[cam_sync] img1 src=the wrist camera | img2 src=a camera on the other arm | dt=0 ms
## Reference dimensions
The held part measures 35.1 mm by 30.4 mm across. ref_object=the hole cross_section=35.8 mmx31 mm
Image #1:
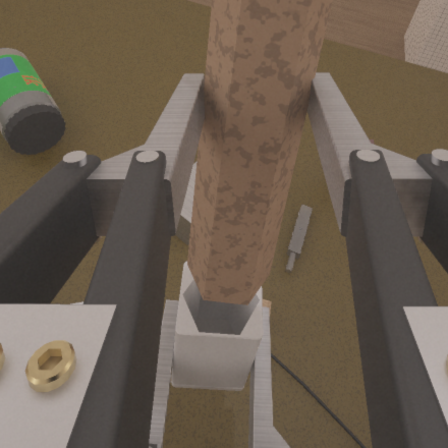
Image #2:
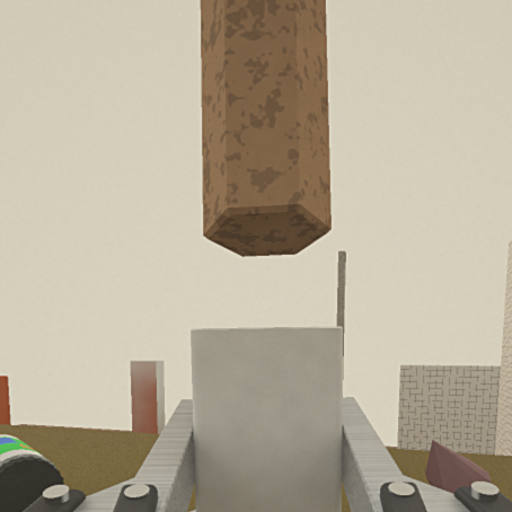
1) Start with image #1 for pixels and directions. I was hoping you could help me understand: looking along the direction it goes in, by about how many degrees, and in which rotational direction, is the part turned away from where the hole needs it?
3° clockwise

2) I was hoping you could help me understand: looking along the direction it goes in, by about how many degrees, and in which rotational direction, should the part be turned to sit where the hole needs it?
3° counterclockwise

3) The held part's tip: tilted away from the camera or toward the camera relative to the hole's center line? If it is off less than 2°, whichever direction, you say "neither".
toward

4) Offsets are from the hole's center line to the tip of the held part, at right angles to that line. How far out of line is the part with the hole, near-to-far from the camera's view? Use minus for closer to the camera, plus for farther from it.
-1.1 mm

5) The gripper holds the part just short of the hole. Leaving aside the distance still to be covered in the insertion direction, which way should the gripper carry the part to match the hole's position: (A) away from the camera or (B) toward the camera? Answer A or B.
A
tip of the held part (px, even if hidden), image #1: (228, 271)
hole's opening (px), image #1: (221, 297)
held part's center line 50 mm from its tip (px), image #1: (242, 180)
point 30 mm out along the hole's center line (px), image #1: (228, 262)
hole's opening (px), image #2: (266, 330)
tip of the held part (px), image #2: (266, 236)
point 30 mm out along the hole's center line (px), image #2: (265, 219)
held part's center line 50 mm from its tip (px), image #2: (263, 60)
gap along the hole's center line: 25.2 mm
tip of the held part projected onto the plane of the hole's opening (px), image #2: (267, 330)
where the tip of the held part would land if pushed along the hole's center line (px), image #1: (222, 300)
